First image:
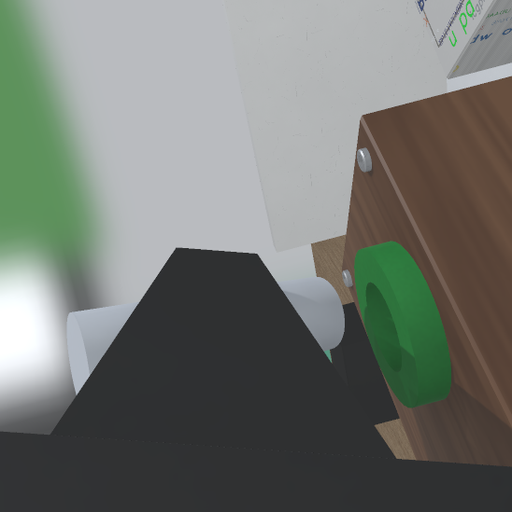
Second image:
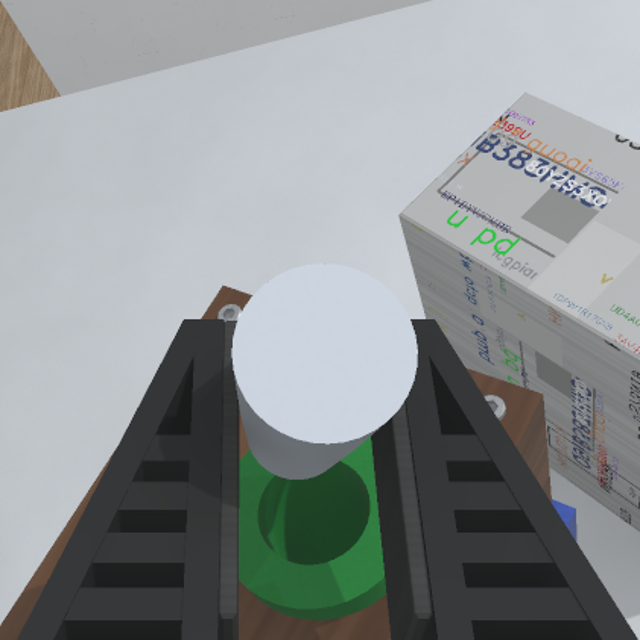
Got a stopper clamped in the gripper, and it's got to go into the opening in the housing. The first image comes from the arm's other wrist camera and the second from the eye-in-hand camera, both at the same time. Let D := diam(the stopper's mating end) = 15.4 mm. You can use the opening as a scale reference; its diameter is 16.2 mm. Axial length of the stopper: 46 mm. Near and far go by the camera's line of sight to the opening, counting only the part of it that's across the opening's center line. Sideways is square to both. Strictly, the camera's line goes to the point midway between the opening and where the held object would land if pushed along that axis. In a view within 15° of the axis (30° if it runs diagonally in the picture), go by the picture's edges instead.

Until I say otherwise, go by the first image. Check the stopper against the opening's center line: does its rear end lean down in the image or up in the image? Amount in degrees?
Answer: Up, 2 degrees
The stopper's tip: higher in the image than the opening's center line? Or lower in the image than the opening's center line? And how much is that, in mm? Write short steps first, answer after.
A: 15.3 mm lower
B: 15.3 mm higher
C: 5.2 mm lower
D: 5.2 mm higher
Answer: Leading end at [321, 312], opening at [382, 326]
Gap along the axis ≈ 8.7 mm
Pushed straight in, it lands at [366, 301]
Its miss has a component of 29.1 px up in the image
Scale that way ≈ 5.58 px/mm
Offset = 29.1 / 5.58 = 5.2 mm
=> D
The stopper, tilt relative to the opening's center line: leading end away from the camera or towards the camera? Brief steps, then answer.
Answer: If it were straight, the stopper would be seen about 82° from end-on
It's seen about 56° from end-on
Its rear end leans 82 - 56 = 26° towards the camera, so its leading end points away from the camera
=> Away
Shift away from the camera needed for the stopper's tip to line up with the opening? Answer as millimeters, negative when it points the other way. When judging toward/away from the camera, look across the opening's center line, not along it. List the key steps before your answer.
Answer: The first image: leading end at [321, 312], opening at [382, 326]
The second image: leading end at [296, 429], opening at [312, 509]
Let g be the gap along the axis, d the offset away from the first image's camera, and s the offset downward in the first image
s ≈ -5.2 mm
In the first image it looks 10.0 mm out along the axis: 0.97 g + 0.24 d + 0.01 s = 10.0
In the second image it looks 10.3 mm out along the axis: 0.44 g + 0.89 d - 0.14 s = 10.3
Solving: g = 8.8 mm, d = 6.4 mm
=> -6.4
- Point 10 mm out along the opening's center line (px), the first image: [327, 341]
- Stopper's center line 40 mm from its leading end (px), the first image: [114, 357]
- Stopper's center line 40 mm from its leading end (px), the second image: [319, 365]
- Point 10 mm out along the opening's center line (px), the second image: [294, 481]
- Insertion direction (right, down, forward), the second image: [0.30, 0.47, 0.83]
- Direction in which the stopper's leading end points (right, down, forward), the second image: [0.00, 0.18, 0.98]
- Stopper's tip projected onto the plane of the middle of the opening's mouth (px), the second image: [312, 456]
